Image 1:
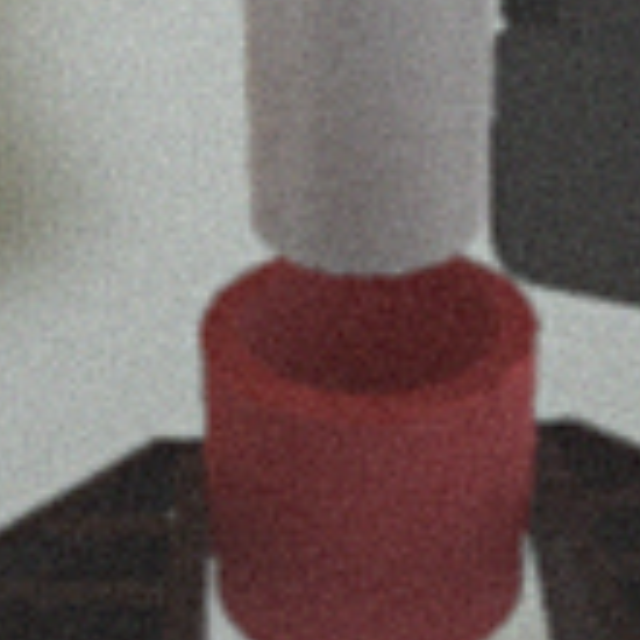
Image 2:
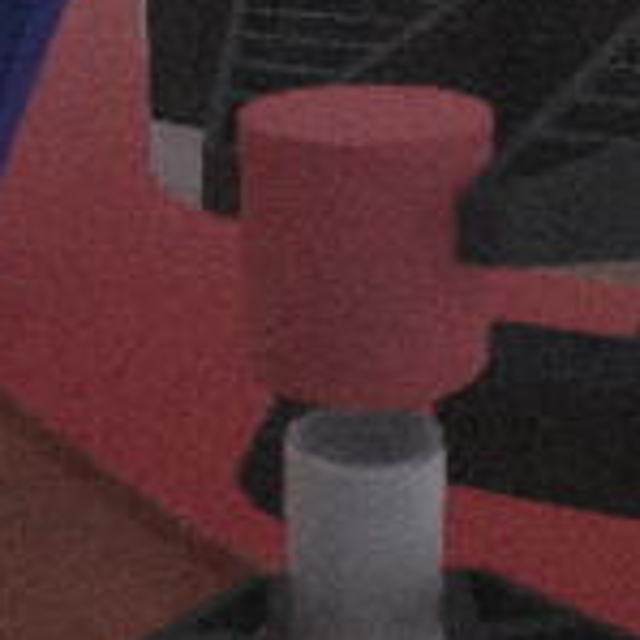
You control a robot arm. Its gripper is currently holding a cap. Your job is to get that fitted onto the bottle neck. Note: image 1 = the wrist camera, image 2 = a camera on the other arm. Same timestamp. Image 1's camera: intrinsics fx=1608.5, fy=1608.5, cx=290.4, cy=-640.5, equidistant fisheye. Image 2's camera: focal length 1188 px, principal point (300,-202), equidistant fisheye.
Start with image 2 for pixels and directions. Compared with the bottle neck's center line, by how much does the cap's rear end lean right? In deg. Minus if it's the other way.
0
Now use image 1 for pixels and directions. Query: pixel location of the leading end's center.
(369,321)
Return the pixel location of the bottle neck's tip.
(368,216)
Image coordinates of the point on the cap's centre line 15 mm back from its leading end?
(369,513)
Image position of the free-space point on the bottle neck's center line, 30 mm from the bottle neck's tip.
(369,600)
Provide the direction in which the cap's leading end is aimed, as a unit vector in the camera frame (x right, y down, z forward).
[-0.02, -1.00, 0.00]
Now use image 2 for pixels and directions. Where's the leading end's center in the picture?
(365,357)
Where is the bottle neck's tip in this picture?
(365,435)
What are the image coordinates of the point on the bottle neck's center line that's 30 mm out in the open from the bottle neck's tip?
(365,80)
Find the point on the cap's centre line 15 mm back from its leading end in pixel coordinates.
(366,180)
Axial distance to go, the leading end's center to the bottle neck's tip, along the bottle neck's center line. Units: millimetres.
7.2 mm
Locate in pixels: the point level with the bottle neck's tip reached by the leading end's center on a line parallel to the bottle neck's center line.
(365,435)
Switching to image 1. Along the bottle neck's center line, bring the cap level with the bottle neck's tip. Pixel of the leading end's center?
(368,216)
